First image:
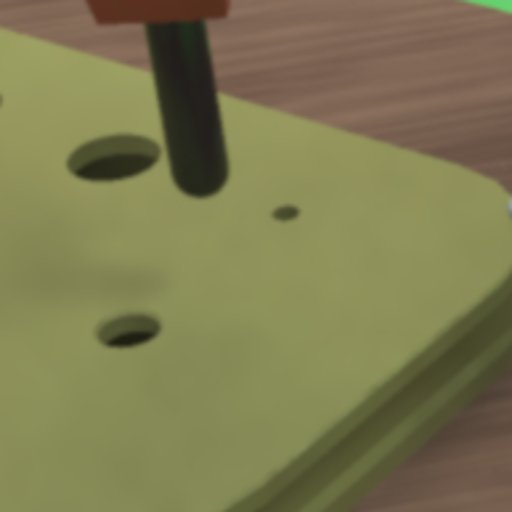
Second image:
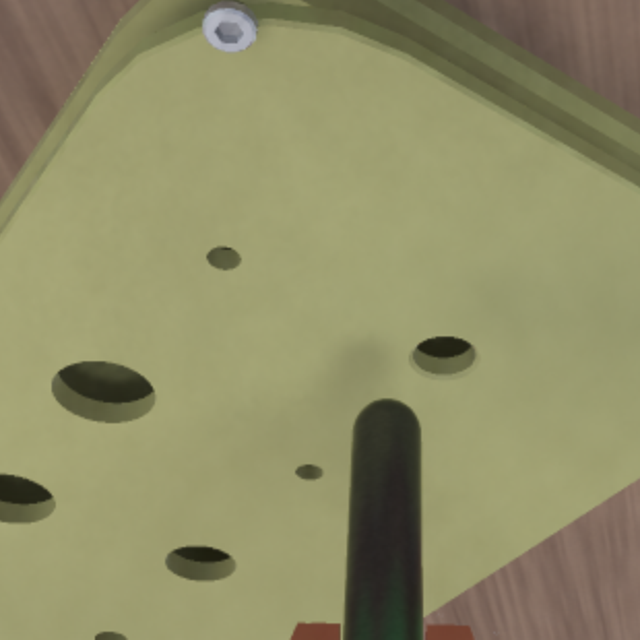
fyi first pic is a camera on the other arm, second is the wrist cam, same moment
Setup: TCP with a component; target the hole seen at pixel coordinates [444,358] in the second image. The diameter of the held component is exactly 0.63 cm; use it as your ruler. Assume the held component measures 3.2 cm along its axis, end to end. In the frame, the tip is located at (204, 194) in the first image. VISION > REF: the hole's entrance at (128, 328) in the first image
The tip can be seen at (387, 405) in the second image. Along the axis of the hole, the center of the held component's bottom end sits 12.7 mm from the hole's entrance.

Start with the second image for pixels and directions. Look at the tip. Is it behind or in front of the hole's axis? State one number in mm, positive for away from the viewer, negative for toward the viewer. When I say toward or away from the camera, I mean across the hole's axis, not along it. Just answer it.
-9.5
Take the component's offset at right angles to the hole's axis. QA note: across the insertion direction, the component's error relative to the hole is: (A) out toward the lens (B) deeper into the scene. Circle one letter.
A
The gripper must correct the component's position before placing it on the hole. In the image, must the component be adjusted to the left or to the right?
To the right
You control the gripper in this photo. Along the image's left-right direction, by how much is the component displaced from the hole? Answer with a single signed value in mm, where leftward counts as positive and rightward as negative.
+5.6 mm
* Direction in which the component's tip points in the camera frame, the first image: [0.04, 0.82, 0.57]
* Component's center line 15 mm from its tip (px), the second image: (384, 558)
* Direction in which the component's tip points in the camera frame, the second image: [0.01, -0.67, 0.75]
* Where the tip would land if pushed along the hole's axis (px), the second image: (389, 299)
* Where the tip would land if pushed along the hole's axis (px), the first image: (221, 293)
